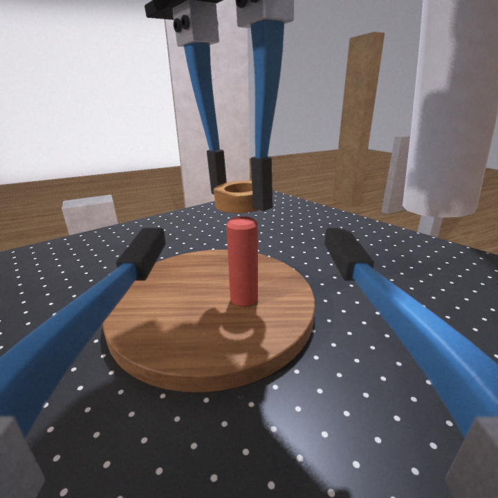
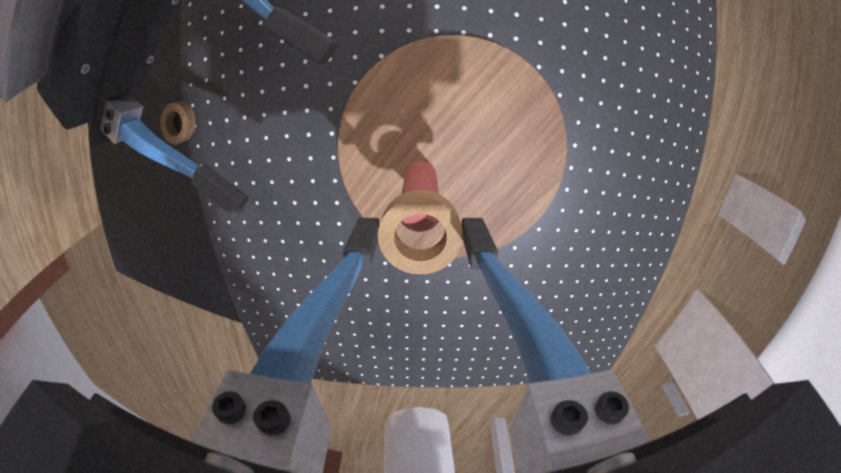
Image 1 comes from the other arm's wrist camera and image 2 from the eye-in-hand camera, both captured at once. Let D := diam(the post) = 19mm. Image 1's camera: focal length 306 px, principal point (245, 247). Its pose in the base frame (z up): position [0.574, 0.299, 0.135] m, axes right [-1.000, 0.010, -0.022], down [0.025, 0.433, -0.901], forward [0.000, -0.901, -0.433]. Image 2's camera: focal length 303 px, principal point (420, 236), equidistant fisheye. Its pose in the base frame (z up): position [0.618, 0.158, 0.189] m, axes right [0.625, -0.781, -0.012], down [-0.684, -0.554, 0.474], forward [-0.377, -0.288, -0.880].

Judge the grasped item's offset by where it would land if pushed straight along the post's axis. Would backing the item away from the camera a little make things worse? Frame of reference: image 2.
Yes
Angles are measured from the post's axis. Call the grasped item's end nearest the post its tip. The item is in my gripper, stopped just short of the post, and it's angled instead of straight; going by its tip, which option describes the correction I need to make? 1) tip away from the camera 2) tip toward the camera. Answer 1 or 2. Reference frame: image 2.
2
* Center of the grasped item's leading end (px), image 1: (242, 203)
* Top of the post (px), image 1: (241, 220)
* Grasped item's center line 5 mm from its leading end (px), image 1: (241, 195)
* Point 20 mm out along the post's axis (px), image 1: (241, 187)
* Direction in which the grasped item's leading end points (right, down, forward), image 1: [0.06, 0.89, 0.45]
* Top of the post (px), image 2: (419, 214)
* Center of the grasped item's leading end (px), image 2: (420, 227)
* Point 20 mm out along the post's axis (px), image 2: (418, 236)
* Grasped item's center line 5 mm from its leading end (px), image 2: (420, 232)
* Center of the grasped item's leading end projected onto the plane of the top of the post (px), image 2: (420, 217)
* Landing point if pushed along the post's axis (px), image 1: (242, 219)
